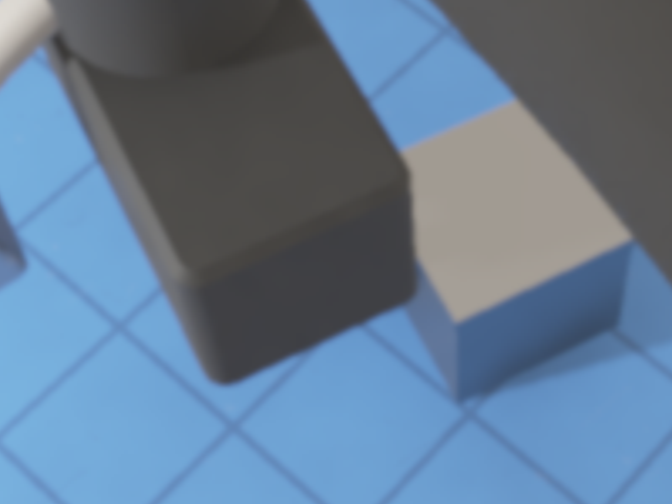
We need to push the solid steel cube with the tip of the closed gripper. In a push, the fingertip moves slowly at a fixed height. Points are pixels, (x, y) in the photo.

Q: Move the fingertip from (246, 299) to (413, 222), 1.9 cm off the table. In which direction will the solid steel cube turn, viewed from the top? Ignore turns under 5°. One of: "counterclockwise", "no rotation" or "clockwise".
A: clockwise
